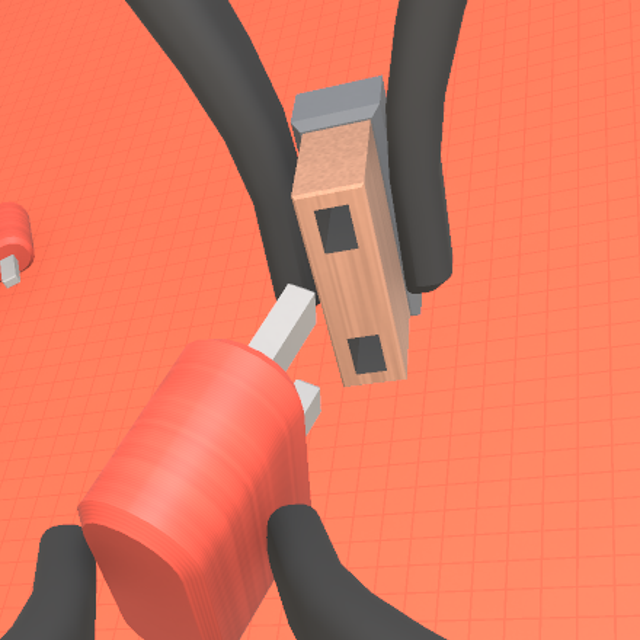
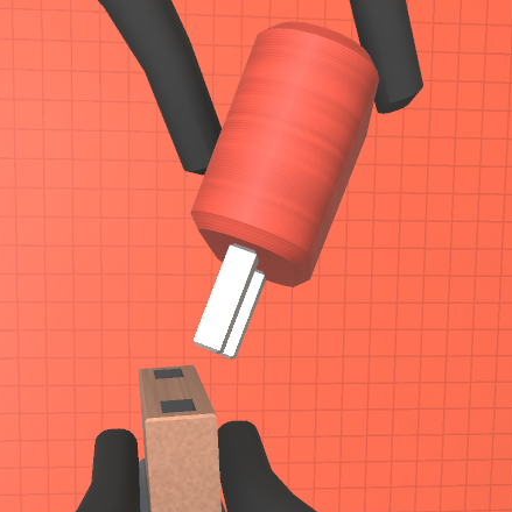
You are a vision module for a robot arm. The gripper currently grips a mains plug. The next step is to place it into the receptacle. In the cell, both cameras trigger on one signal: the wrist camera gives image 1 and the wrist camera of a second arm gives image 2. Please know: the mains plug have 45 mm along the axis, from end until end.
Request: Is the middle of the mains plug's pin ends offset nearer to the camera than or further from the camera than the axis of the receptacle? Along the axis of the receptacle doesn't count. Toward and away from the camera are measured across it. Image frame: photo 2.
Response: further
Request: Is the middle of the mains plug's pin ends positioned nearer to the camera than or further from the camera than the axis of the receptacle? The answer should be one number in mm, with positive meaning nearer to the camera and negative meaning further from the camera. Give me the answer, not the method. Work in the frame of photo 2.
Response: -5.9
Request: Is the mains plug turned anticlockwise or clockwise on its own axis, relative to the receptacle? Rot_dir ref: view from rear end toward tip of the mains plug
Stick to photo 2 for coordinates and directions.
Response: clockwise
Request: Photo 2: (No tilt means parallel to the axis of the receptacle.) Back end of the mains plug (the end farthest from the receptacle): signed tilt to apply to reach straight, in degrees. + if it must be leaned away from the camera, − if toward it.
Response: -11°
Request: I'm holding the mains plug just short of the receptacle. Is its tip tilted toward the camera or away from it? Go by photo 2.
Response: Toward the camera.
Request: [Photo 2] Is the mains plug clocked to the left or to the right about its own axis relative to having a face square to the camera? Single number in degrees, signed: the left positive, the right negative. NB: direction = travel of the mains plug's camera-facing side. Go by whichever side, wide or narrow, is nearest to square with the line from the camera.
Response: 7
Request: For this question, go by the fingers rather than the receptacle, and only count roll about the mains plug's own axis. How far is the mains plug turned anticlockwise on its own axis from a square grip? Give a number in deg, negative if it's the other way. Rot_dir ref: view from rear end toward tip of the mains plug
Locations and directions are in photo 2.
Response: 9
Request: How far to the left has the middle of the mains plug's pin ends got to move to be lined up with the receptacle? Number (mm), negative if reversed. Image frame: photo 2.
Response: 7.0
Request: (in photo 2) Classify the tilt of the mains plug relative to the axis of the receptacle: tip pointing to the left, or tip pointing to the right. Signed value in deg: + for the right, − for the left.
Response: -24
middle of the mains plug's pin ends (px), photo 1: (307, 349)
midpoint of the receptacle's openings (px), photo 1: (352, 295)
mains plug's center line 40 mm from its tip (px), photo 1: (168, 573)
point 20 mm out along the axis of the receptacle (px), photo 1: (342, 389)
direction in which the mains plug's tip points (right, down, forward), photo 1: [0.50, -0.79, 0.34]
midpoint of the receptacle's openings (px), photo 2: (172, 388)
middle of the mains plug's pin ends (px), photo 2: (215, 353)
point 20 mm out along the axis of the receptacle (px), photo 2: (164, 256)
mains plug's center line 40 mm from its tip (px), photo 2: (309, 109)
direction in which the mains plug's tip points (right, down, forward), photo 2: [-0.35, 0.93, 0.09]
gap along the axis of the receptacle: 4.0 mm
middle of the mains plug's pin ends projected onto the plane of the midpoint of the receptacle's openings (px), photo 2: (216, 377)
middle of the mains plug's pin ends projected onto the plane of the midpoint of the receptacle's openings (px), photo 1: (309, 332)
